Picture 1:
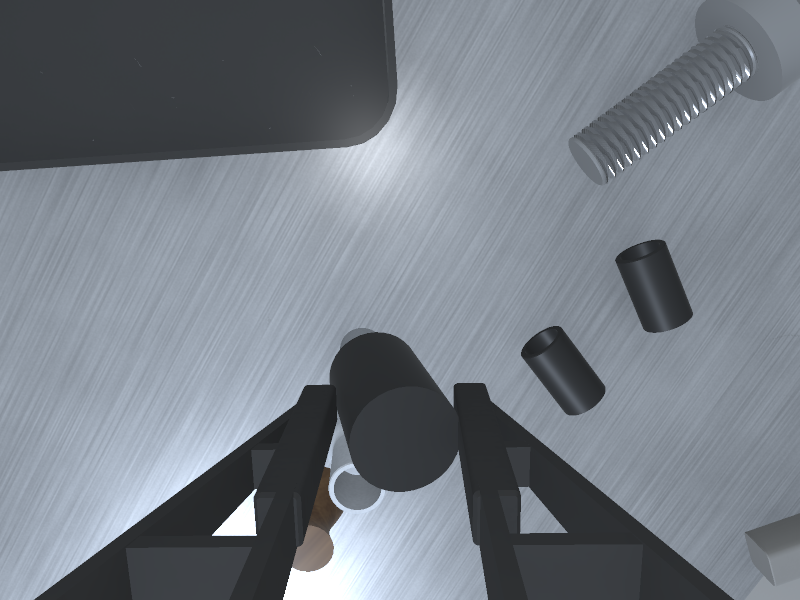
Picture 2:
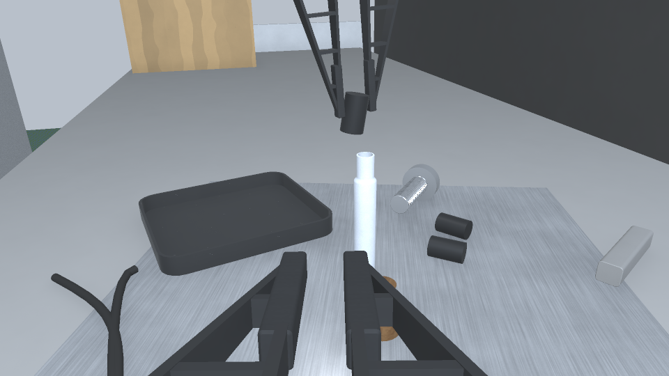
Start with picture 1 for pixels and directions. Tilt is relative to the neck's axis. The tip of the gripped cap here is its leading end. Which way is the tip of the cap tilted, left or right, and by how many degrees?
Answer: Left, 10 degrees
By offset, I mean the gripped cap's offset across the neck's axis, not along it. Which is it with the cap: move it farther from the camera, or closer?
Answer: Move it farther from the camera, 30 mm.
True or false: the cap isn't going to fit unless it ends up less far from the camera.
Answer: False
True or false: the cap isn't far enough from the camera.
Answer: True
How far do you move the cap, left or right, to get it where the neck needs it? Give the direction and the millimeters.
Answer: 3 mm left
